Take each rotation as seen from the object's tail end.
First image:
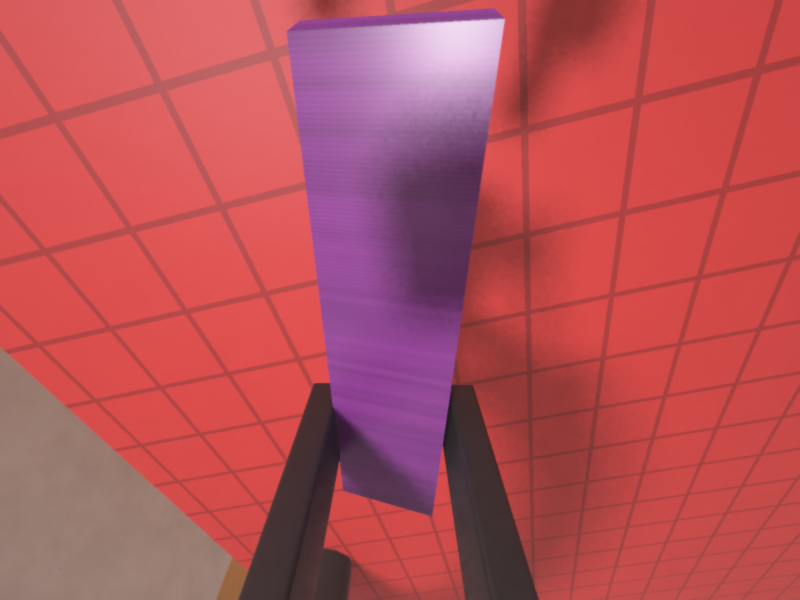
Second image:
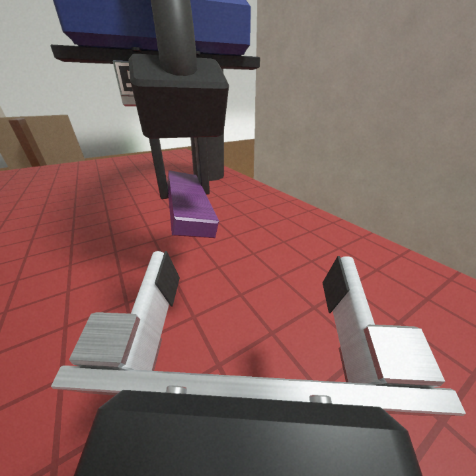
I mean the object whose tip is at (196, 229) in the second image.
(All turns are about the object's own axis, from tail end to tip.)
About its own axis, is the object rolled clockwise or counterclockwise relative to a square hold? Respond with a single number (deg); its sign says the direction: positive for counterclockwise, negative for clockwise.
+14
